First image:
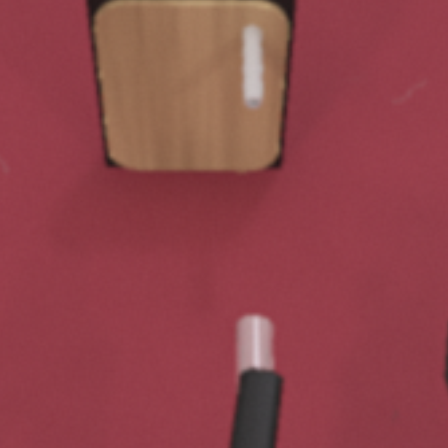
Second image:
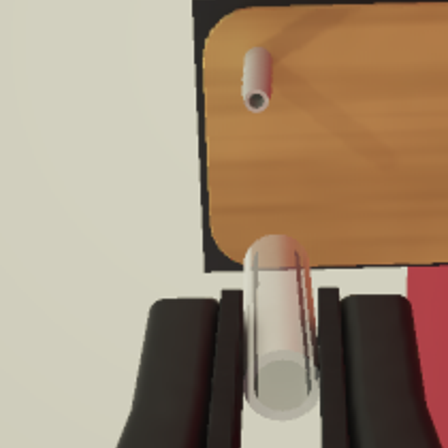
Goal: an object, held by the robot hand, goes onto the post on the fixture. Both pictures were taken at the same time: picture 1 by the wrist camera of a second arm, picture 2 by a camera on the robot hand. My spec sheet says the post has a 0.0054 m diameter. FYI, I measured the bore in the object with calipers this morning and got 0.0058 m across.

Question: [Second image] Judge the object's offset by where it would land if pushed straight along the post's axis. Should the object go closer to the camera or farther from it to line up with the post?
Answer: Closer

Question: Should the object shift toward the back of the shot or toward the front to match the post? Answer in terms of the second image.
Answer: Toward the front

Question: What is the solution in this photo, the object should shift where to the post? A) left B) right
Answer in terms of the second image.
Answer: A

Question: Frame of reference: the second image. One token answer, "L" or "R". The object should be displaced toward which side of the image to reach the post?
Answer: L
